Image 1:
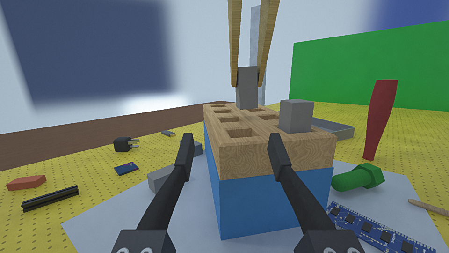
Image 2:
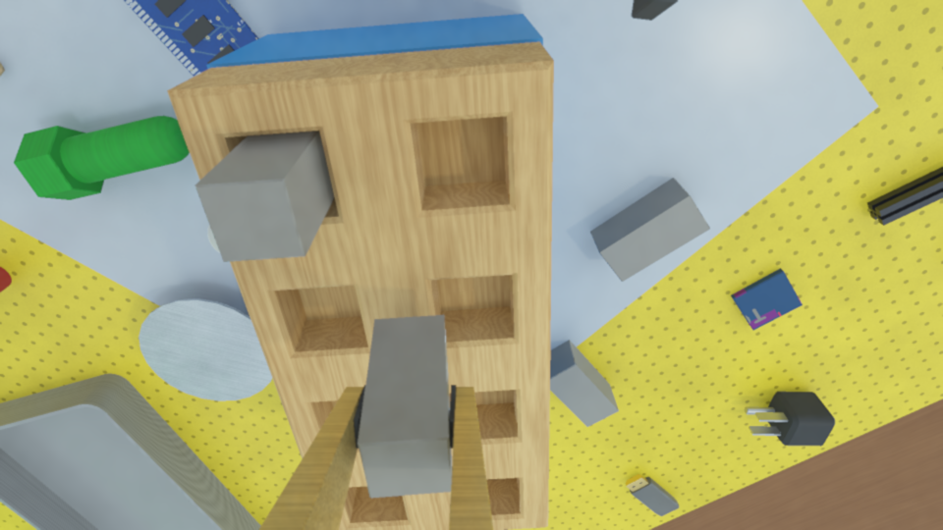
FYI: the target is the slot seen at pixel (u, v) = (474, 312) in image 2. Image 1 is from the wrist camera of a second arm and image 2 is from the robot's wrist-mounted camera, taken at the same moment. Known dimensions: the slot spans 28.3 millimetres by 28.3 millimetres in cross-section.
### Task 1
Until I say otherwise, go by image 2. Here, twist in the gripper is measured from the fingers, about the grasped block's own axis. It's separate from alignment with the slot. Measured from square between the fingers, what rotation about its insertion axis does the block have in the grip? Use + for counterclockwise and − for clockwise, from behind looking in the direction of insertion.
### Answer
2°
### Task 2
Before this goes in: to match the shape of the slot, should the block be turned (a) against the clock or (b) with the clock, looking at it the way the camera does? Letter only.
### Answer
a
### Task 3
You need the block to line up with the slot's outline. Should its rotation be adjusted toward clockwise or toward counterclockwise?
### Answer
It should be adjusted toward counterclockwise.
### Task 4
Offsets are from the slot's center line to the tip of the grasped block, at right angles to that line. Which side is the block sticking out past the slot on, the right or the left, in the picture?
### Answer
left
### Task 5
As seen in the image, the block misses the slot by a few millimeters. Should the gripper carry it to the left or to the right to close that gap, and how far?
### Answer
To the right, 20.9 mm
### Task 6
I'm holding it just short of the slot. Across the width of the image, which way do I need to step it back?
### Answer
To the right.
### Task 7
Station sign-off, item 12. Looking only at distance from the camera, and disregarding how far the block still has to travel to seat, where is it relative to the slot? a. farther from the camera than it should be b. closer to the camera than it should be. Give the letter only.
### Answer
a
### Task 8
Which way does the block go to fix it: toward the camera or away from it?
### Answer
Toward the camera, 3.3 mm.
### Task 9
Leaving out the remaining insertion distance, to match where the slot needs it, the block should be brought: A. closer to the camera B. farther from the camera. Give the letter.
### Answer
A
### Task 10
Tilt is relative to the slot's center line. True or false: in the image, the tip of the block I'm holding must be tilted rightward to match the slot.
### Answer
True
